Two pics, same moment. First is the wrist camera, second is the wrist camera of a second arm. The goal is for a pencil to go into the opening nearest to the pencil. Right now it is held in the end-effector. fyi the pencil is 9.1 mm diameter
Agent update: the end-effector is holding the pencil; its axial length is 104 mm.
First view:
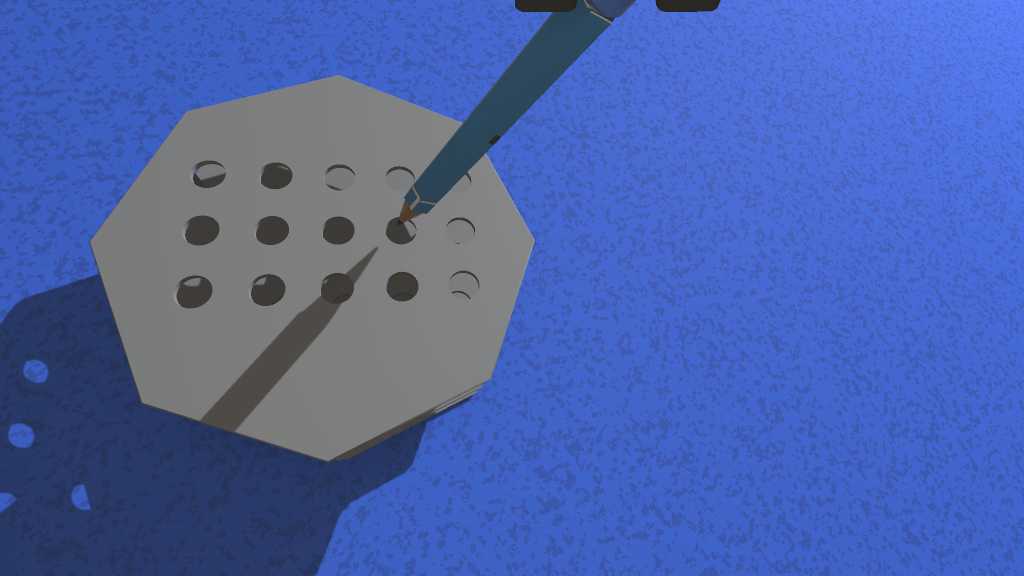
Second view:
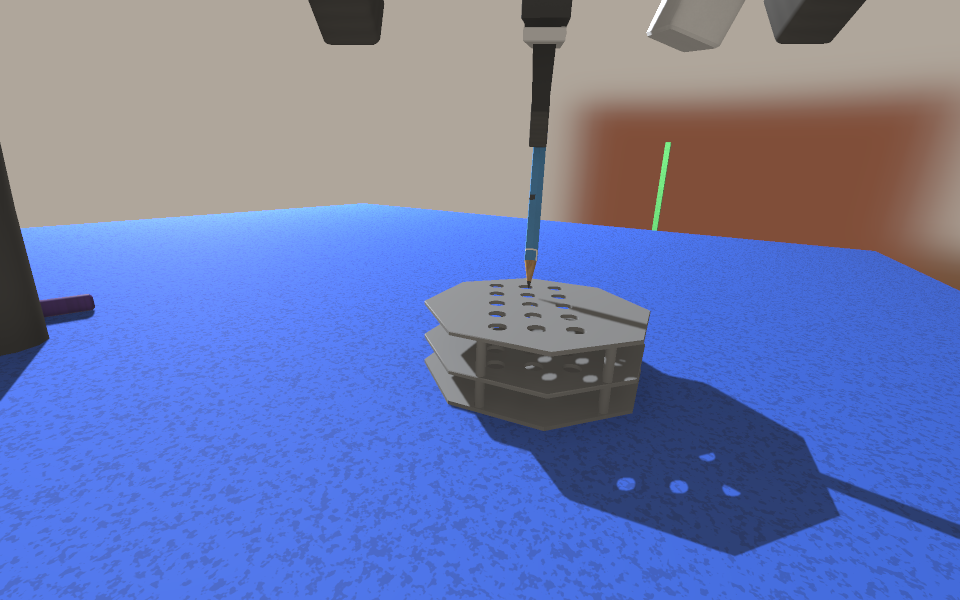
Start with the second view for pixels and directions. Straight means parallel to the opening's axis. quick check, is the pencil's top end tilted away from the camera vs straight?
yes
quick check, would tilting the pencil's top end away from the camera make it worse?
yes
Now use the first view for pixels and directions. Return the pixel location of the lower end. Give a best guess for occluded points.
[398, 223]
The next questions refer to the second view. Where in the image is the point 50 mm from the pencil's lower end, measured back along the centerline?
[534, 210]
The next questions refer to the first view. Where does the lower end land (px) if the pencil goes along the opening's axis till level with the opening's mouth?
[398, 230]
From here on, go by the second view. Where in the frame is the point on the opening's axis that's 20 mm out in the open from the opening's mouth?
[530, 264]
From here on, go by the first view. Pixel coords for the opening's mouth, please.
[401, 230]
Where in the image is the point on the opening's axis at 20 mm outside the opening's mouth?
[399, 200]
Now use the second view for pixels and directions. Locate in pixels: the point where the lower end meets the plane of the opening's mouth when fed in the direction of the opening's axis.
[528, 295]
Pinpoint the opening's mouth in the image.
[528, 295]
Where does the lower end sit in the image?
[528, 288]
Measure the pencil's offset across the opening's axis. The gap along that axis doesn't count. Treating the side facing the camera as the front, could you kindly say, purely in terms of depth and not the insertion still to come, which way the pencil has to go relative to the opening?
Toward the back
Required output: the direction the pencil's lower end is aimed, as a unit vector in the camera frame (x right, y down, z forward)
[-0.09, 0.99, -0.07]
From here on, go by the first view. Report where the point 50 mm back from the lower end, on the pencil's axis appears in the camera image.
[471, 141]
